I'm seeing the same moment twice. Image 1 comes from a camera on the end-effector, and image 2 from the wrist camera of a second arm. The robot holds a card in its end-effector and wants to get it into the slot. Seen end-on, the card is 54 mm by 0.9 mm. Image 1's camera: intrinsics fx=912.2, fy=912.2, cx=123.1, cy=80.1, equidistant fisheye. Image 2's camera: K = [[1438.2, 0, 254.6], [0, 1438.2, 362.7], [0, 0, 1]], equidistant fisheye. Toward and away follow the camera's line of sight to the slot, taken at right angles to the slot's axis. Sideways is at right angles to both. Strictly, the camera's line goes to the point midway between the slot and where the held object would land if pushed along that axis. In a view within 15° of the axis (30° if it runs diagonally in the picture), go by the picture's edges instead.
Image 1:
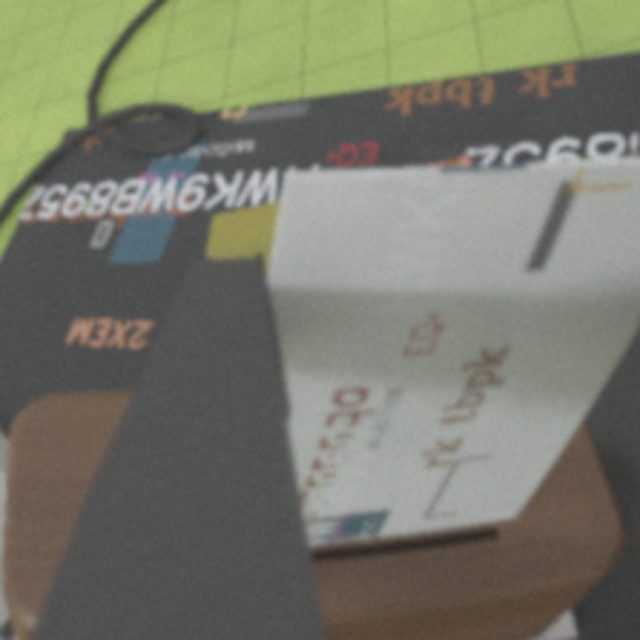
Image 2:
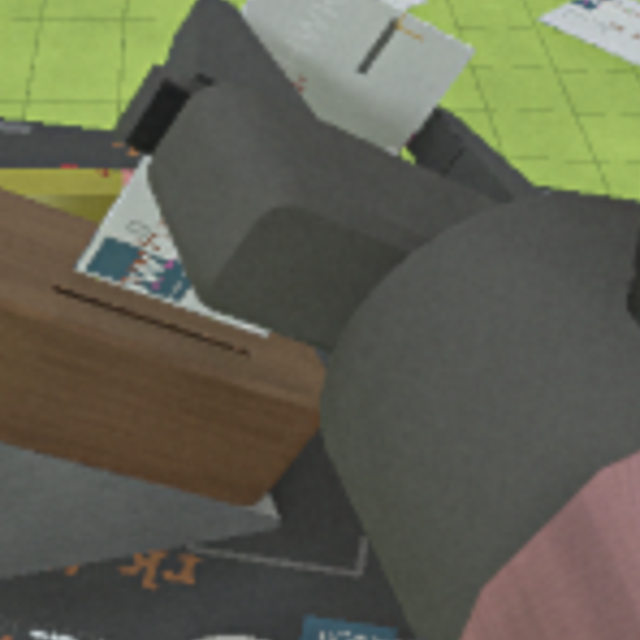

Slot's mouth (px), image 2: [156, 322]
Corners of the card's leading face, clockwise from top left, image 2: [79, 269], [261, 333], [262, 335], [80, 272]
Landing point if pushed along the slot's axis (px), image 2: [160, 323]
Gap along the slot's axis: 6 mm
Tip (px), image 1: [372, 535]
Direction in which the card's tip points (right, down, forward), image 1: [0.00, 0.81, 0.59]
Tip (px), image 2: [174, 303]
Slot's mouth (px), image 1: [358, 551]
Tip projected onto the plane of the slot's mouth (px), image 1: [365, 550]
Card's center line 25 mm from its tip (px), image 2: [231, 220]
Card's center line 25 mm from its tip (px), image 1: [407, 465]
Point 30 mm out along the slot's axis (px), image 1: [398, 470]
